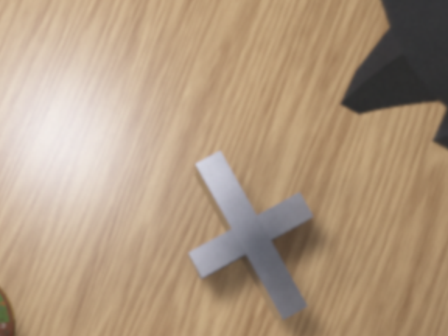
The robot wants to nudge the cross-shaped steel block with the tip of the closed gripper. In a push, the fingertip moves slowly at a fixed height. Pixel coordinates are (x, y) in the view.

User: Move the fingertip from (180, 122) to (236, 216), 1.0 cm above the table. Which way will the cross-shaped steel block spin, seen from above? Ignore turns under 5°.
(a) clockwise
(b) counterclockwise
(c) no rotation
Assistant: c
